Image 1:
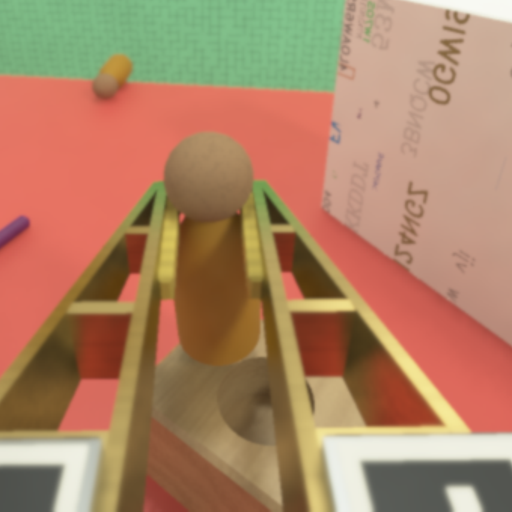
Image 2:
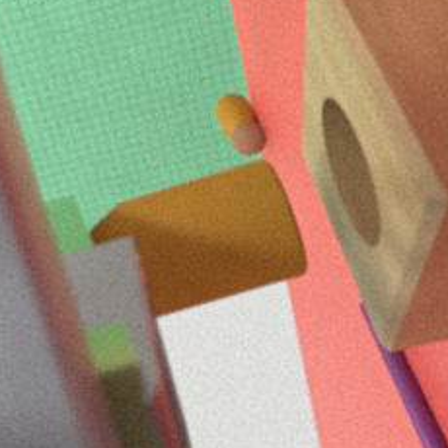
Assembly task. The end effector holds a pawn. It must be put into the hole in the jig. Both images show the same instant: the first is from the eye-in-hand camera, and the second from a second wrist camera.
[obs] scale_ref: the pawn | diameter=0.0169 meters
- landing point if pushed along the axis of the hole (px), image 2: x=335, y=203
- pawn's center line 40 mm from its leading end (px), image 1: x=207, y=166
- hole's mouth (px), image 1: x=265, y=397
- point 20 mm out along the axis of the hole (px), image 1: x=270, y=323
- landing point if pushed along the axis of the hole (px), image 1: x=219, y=355
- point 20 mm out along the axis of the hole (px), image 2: x=189, y=209
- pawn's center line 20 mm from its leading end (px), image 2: x=149, y=255
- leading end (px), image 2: x=285, y=215
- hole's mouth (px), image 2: x=348, y=171
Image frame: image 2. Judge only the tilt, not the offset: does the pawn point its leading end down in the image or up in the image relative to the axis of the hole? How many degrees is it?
up, 3°
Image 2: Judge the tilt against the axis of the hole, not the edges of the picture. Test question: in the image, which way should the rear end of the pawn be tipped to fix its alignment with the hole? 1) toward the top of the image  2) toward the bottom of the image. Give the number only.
1
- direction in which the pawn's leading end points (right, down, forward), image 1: [0.06, 0.86, 0.50]
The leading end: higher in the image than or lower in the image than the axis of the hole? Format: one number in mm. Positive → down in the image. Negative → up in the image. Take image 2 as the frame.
3.6
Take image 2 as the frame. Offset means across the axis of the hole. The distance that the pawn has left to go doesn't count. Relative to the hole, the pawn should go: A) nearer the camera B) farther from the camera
A
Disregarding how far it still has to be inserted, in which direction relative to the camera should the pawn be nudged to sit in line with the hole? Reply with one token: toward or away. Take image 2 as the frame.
toward
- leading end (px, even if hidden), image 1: x=219, y=331
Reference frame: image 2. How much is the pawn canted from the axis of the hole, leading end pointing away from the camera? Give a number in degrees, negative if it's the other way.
1
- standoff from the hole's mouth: 7.1 mm
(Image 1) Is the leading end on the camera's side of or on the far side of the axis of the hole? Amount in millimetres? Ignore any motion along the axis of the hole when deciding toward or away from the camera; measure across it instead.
far side, 9.2 mm
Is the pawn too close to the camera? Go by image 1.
No.
